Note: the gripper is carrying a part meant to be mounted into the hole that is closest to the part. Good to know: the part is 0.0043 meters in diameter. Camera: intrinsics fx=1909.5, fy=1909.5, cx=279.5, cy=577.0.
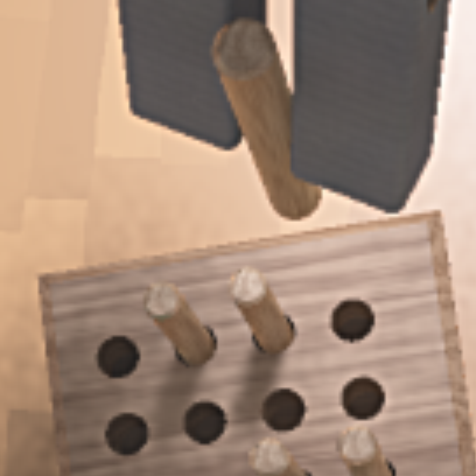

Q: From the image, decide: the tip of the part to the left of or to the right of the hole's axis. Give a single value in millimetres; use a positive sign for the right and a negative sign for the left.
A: +1.0

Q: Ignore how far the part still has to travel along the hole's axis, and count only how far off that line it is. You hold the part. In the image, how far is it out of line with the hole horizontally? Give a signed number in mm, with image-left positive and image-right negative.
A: -1.0 mm

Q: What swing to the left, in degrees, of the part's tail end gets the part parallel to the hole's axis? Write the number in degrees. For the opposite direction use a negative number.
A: +0.4

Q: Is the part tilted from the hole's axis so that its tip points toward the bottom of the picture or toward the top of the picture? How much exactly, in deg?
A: 1.0 deg down

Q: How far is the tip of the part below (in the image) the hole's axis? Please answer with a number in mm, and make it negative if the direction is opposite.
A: -1.6

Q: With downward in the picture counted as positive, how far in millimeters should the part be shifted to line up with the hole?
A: +1.6 mm

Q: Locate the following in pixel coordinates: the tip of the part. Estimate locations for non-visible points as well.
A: (296, 196)

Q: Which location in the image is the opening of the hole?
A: (362, 398)

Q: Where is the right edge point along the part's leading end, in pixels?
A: (316, 195)

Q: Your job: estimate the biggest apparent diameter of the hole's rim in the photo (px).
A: 45

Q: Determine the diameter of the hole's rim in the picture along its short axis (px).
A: 43

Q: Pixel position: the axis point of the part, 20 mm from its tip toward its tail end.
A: (264, 106)

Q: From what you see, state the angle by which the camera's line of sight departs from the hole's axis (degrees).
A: 12.8

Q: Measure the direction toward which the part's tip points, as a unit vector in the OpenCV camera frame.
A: [0.12, 0.13, 0.98]

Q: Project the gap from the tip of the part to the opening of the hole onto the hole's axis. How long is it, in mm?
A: Can't tell exactly from nearly end-on: probably 64 to 89 mm. A look from the side would help.

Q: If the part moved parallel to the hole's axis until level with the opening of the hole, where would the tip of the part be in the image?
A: (371, 385)
